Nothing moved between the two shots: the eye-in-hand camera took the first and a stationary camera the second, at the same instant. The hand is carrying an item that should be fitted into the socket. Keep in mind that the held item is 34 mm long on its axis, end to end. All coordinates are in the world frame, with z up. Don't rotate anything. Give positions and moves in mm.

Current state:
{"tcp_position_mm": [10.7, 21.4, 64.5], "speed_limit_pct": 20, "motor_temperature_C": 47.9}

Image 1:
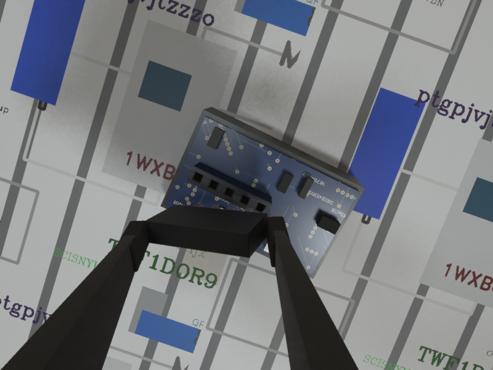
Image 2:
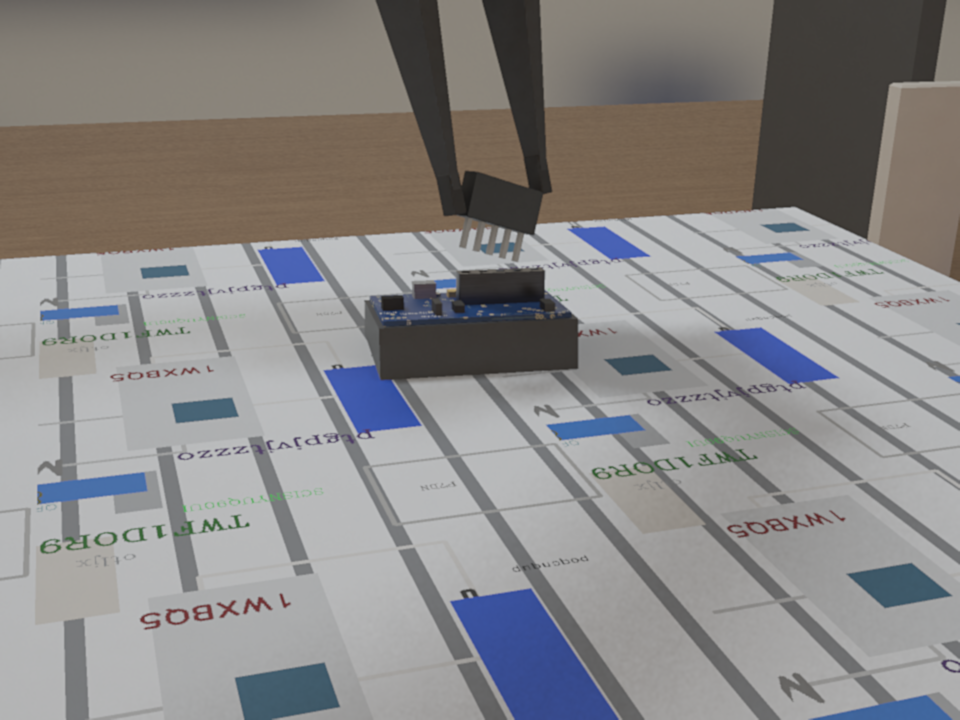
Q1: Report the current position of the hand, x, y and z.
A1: [10.7, 21.4, 64.5]
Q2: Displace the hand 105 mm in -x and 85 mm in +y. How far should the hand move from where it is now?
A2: [-105.0, 85.0, 0.0]
